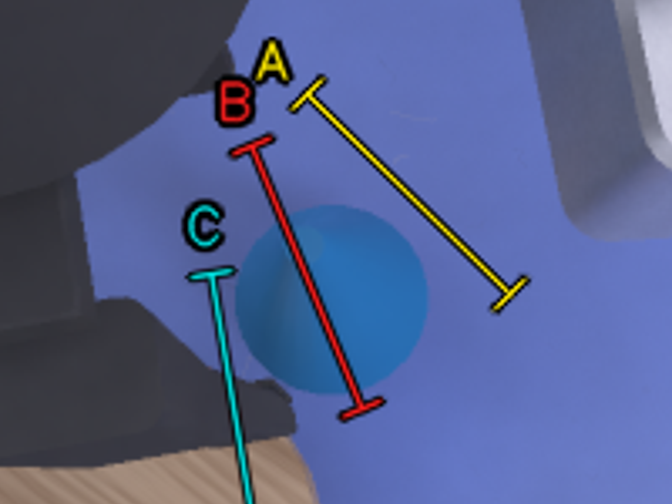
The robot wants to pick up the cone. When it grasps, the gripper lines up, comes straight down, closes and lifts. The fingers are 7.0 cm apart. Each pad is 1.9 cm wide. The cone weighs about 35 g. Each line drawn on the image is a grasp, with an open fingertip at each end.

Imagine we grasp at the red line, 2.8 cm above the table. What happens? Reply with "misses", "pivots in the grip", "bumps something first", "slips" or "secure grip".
secure grip
